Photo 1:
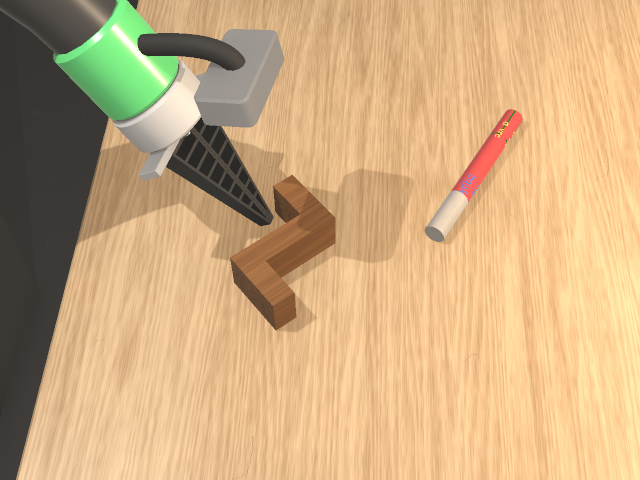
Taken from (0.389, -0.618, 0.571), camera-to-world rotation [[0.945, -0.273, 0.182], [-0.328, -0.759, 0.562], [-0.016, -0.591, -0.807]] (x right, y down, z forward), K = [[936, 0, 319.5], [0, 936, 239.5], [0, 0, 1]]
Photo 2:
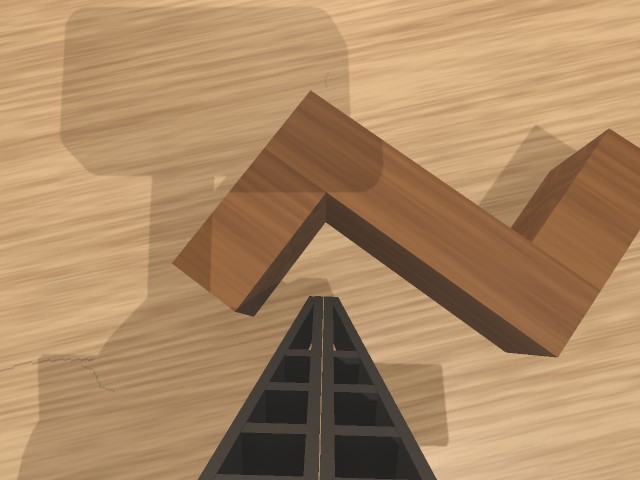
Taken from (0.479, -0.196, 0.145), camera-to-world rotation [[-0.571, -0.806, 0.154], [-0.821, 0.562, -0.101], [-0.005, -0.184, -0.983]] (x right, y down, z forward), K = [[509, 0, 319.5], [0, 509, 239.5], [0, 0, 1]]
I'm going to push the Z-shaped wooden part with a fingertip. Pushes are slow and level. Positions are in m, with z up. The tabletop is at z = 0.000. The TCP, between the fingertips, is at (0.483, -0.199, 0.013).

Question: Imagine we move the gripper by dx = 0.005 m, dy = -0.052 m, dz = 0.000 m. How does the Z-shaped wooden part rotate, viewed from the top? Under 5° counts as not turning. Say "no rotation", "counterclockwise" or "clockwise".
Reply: no rotation

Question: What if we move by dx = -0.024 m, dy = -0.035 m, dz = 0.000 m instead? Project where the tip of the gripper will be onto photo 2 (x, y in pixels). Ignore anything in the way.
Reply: (489, 313)
